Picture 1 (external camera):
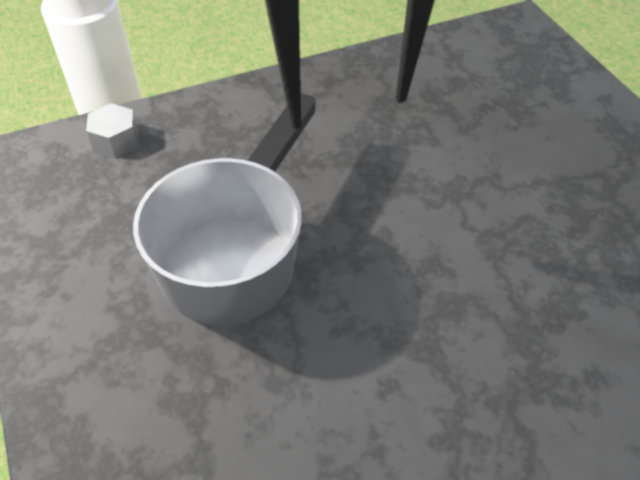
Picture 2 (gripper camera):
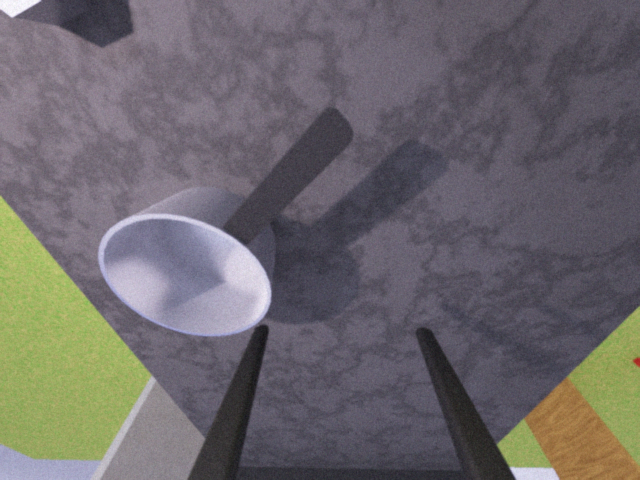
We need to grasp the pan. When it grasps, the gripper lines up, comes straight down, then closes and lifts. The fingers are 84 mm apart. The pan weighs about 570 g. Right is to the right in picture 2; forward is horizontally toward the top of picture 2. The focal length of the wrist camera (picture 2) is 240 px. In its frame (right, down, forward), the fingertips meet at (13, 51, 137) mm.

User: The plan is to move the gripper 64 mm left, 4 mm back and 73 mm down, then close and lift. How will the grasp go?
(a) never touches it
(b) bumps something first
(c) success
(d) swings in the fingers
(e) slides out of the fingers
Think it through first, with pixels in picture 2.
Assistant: Open fingertips: (211, 254) and (311, 255)
Their height above the table: 50 mm
Way in: clear.
The fingers overlap it by 18 mm from their tips.
Width at the pads: 6 mm
Once gripped, the pads press on it about 15° from head-on.
Weight: about 570 g
Center of mass: (212, 251), 59 mm horizontally from the middle of where it's gripped
That's more twist than the pads can resist.
Answer: d
